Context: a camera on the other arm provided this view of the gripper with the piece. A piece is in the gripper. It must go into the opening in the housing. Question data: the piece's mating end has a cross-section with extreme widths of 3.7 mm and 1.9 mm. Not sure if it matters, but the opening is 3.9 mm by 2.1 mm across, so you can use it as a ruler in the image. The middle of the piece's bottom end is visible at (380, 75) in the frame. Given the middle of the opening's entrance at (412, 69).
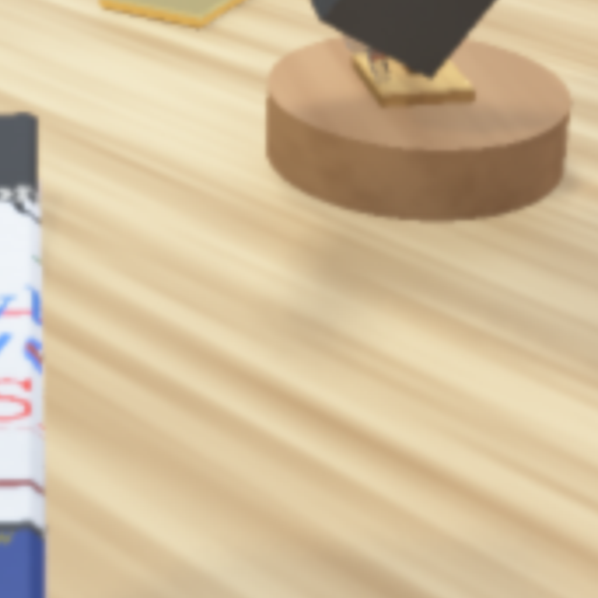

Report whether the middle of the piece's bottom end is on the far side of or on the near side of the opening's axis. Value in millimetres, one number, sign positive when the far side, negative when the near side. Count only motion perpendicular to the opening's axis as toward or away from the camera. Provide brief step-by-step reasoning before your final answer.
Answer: Lower end at (380, 75), opening at (412, 69)
Gap along the axis ≈ 2.3 mm
Pushed straight in, it lands at (379, 90)
Its miss has a component of 23.2 px to the near side
Scale that way ≈ 2.67 px/mm
Offset = 23.2 / 2.67 = 8.7 mm
Answer: -8.7
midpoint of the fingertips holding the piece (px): (352, 9)
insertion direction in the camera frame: [-0.01, 0.94, 0.34]
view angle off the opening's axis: 68°
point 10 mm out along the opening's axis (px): (416, 4)
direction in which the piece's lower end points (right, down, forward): [0.25, 0.79, 0.56]
